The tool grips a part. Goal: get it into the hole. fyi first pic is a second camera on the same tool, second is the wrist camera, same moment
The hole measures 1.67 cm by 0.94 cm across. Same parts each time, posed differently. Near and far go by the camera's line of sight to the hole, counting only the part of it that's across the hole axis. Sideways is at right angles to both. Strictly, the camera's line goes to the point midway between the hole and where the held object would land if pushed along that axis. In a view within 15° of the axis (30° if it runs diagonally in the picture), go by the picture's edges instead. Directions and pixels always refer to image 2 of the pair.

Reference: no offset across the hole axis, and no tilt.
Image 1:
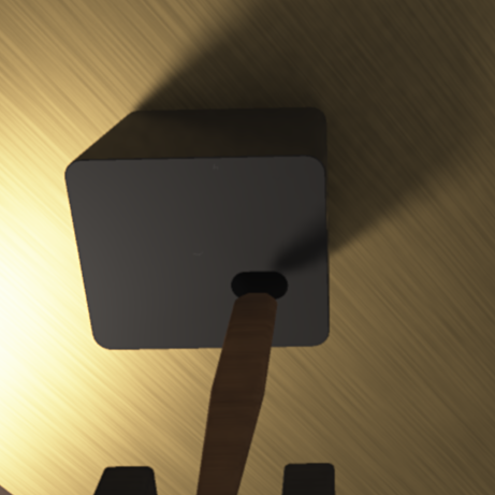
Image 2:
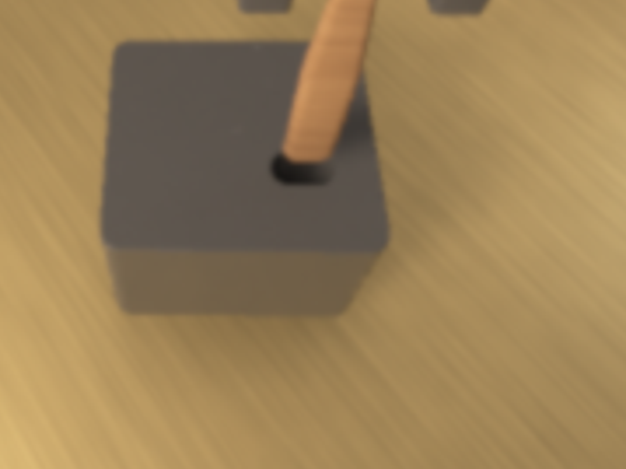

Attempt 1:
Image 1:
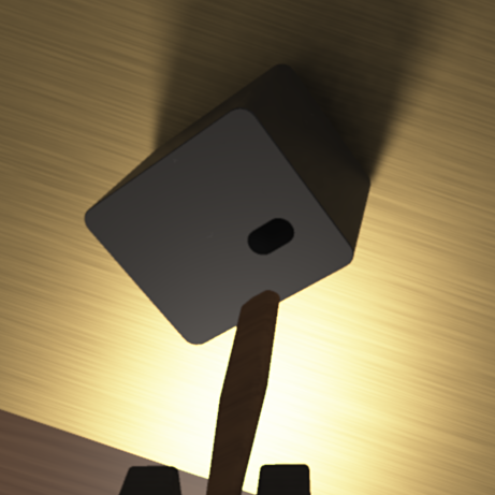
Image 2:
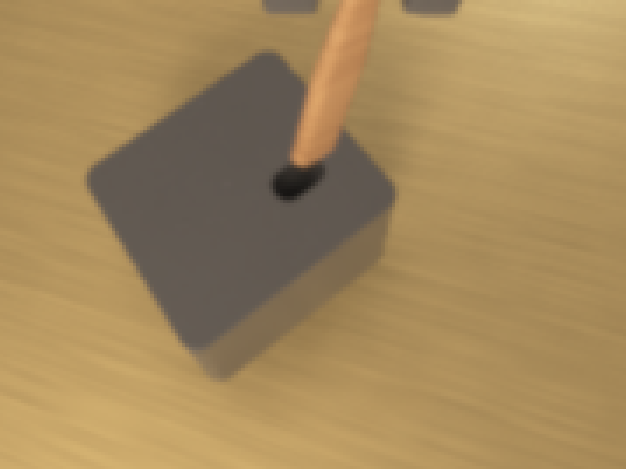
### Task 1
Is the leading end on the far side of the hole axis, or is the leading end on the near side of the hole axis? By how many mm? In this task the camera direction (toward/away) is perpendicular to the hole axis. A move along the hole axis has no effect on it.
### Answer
4.8 mm to the near side
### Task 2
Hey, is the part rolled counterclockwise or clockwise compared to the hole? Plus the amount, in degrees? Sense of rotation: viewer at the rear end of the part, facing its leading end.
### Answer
5° clockwise
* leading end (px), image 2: (311, 156)
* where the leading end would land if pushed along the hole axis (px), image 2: (312, 193)
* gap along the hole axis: 28.2 mm

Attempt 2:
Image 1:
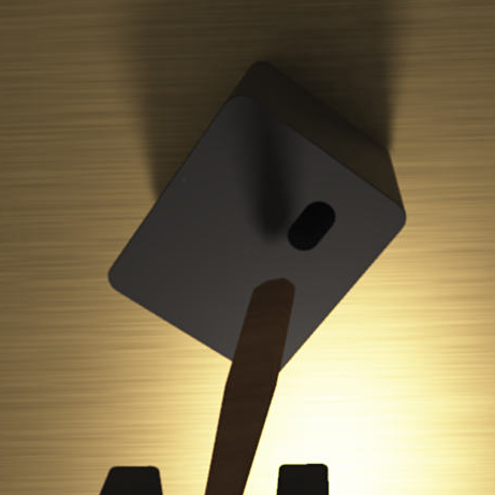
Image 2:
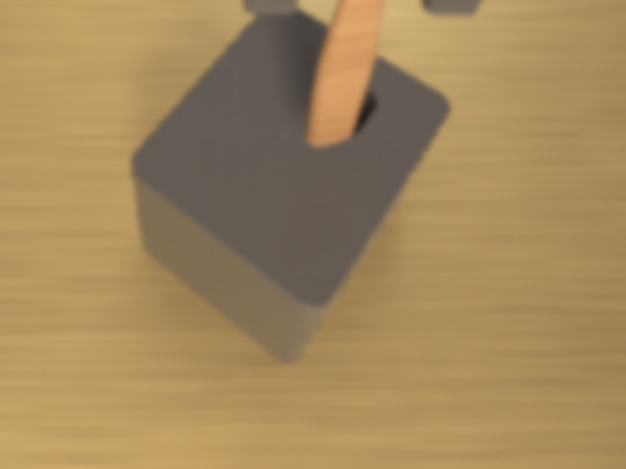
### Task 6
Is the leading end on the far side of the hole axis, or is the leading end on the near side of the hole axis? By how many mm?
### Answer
16.0 mm to the near side
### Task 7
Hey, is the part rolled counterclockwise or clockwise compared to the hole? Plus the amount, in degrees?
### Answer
40° clockwise
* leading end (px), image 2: (326, 139)
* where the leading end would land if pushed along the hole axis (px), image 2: (321, 154)
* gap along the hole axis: 9.3 mm
